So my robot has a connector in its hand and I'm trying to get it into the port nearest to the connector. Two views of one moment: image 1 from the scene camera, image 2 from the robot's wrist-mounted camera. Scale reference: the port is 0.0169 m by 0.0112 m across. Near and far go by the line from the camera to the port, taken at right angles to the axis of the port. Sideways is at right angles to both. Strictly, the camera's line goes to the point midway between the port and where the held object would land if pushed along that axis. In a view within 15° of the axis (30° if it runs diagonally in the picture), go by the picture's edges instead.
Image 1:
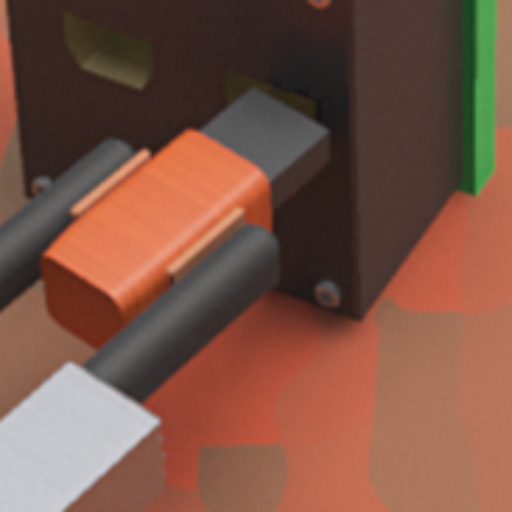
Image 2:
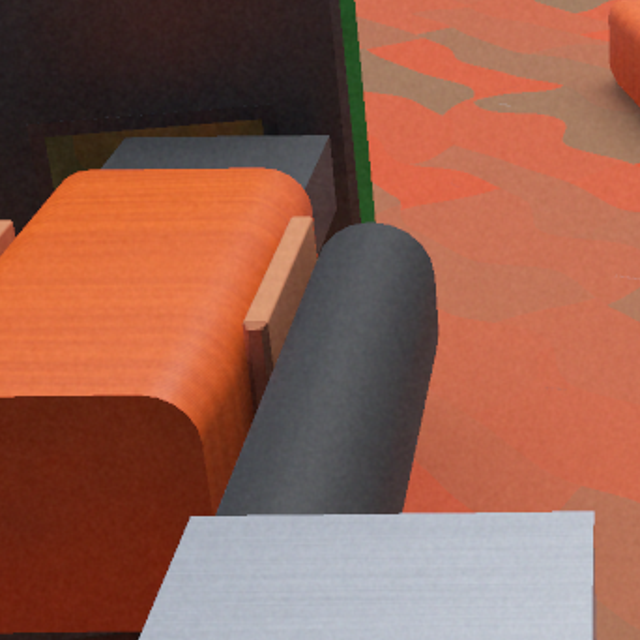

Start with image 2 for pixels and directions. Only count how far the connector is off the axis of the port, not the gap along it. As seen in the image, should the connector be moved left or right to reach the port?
Left
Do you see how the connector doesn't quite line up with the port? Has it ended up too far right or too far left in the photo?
It's ended up too far right.
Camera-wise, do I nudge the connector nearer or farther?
farther
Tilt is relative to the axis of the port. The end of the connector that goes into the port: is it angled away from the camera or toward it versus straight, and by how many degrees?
Toward the camera, 3°
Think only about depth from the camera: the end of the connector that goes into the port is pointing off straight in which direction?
Toward the camera
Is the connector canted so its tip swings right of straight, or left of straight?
Right
